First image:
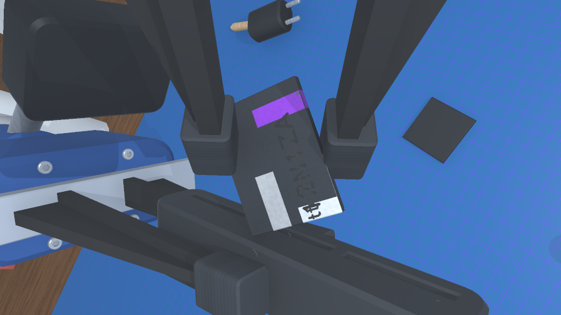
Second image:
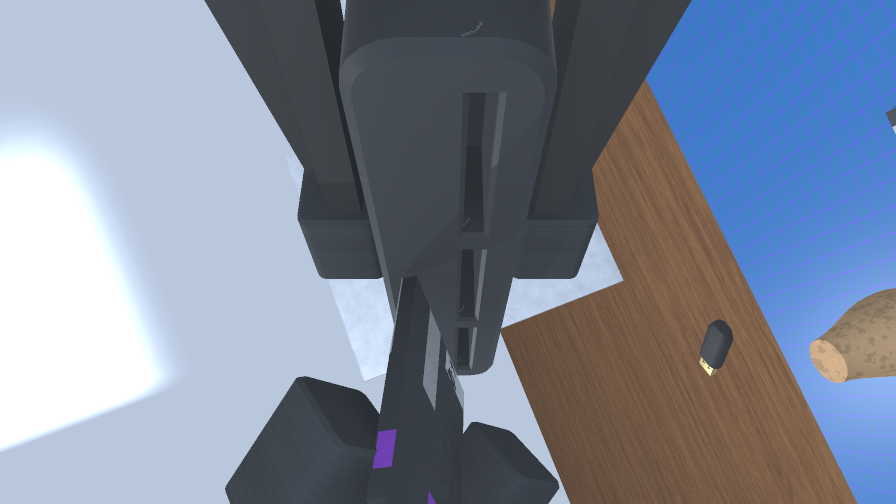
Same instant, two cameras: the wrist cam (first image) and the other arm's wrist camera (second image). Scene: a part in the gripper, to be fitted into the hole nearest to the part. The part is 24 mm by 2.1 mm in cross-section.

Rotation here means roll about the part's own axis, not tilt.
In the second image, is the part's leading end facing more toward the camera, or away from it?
away
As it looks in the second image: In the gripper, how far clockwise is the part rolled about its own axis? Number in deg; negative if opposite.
26
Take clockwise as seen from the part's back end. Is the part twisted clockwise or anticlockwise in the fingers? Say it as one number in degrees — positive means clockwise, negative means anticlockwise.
26
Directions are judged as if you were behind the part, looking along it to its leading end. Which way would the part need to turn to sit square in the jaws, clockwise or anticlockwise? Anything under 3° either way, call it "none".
anticlockwise
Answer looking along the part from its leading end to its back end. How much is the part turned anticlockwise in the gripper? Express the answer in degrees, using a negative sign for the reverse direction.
26
